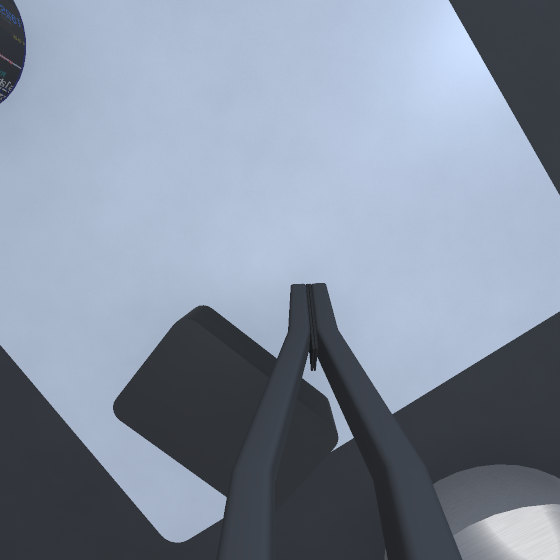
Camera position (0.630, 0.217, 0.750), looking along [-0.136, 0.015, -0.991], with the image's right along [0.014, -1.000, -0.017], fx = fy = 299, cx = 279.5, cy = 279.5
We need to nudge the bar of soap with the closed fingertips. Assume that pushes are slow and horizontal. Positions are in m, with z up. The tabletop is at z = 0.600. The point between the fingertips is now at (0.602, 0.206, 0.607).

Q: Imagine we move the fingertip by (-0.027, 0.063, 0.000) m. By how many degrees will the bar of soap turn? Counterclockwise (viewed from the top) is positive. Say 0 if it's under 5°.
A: 42

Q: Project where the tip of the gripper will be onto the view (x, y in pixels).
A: (181, 346)

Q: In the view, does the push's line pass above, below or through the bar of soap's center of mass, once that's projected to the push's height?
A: Above it
